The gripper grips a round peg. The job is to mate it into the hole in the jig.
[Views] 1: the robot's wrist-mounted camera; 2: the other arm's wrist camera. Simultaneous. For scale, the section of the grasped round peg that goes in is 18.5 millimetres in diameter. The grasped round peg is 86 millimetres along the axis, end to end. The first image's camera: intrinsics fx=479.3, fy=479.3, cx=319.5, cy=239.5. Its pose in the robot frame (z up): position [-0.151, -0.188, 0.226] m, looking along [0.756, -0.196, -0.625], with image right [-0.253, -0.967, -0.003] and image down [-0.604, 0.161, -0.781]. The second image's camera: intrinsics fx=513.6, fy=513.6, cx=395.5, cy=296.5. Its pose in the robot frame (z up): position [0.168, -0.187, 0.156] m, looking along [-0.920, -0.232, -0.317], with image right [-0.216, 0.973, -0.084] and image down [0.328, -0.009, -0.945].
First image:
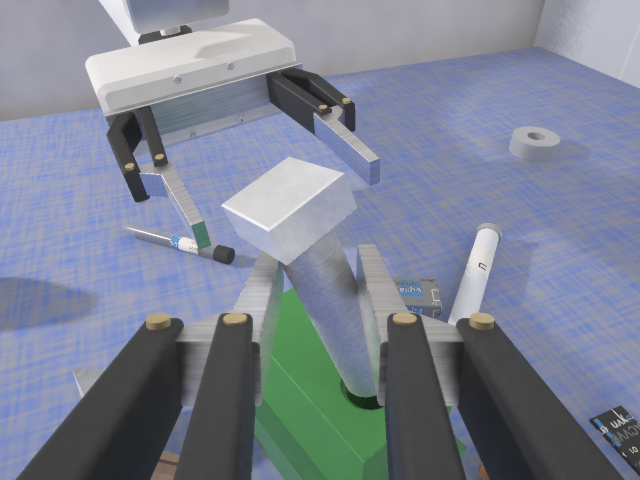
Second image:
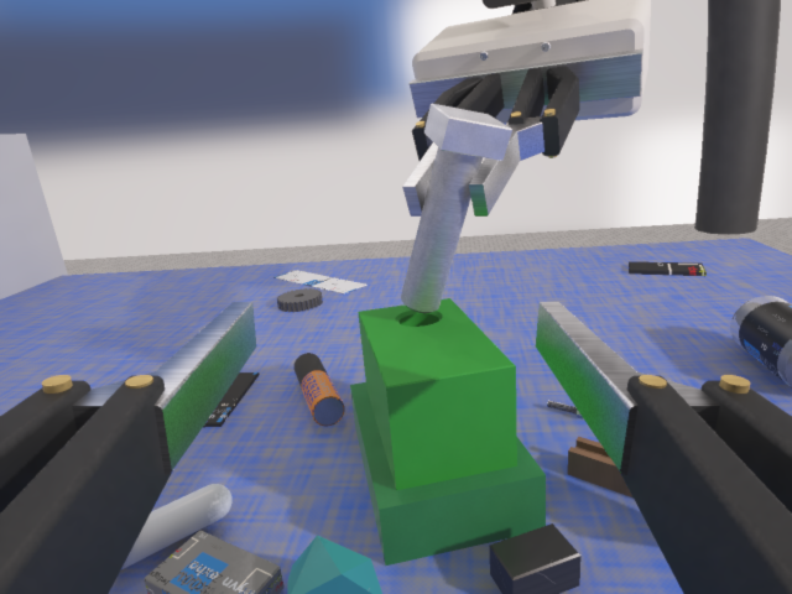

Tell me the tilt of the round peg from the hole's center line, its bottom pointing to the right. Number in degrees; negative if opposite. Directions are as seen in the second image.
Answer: -16.9
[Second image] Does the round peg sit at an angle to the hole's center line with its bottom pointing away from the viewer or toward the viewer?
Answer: Away
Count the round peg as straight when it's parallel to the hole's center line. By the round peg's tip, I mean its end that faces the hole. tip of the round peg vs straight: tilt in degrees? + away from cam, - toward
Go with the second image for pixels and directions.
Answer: +10.3°
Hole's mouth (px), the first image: (369, 384)
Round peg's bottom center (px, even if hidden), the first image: (370, 378)
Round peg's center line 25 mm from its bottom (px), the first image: (349, 334)
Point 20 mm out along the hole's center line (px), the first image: (372, 351)
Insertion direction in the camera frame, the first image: [0.00, 0.78, 0.63]
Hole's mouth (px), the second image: (418, 317)
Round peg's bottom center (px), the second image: (419, 305)
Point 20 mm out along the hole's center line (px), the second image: (415, 276)
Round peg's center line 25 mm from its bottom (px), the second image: (432, 257)
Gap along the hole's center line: 5.8 mm
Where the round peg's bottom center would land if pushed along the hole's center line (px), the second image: (420, 316)
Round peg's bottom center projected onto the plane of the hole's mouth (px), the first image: (369, 387)
